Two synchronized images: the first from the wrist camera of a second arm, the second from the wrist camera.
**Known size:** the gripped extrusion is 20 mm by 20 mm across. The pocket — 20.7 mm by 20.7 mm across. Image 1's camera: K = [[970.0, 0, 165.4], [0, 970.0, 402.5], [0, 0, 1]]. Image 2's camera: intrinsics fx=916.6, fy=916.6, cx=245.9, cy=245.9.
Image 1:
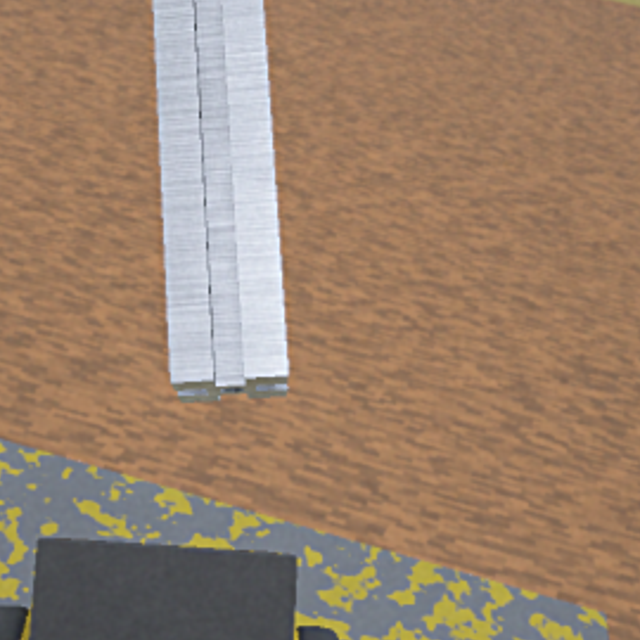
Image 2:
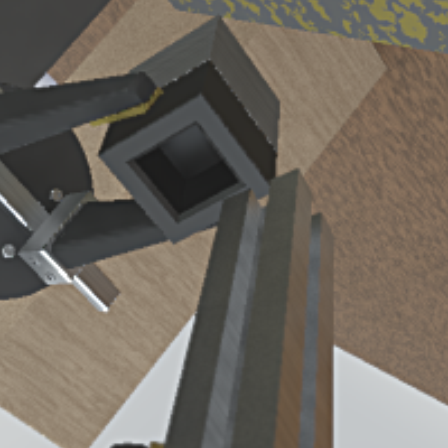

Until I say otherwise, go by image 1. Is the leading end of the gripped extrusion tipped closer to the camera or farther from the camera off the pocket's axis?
Closer
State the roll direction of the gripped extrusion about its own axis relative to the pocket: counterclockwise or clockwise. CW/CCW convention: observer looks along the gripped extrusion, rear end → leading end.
Clockwise
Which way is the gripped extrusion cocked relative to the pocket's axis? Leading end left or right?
Right
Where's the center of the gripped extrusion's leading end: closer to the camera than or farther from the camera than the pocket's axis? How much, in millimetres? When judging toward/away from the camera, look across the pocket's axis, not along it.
Farther, 24.7 mm
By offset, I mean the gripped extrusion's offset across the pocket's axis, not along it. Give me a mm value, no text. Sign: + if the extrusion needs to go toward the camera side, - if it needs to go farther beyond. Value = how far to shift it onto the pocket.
24.7
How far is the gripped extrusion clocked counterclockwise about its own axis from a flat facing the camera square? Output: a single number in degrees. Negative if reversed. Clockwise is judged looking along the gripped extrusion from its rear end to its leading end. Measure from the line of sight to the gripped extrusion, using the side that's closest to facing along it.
-2
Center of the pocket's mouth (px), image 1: [167, 545]
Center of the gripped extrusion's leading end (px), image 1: [231, 390]
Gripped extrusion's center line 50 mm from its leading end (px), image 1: [216, 130]
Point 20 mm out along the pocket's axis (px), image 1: [175, 414]
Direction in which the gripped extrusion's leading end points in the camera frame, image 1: [0.04, 0.98, -0.18]
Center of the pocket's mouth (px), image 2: [186, 174]
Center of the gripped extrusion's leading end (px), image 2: [279, 218]
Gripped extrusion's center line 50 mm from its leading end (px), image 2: [265, 336]
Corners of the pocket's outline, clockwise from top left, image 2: [133, 163], [195, 127], [239, 184], [178, 217]
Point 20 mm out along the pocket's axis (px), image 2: [177, 214]
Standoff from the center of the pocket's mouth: 28.2 mm
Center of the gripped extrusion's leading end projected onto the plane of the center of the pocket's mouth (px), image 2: [282, 159]
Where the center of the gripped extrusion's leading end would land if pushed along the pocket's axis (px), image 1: [222, 548]
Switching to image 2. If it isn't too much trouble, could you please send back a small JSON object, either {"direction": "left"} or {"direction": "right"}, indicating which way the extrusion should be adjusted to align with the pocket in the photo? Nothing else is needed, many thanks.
{"direction": "left"}
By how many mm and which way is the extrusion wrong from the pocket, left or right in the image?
24.9 mm right
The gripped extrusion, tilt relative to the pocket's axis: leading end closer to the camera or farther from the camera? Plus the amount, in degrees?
Farther, 6°
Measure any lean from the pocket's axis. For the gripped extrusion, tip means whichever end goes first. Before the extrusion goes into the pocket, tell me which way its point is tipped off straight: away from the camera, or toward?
Away
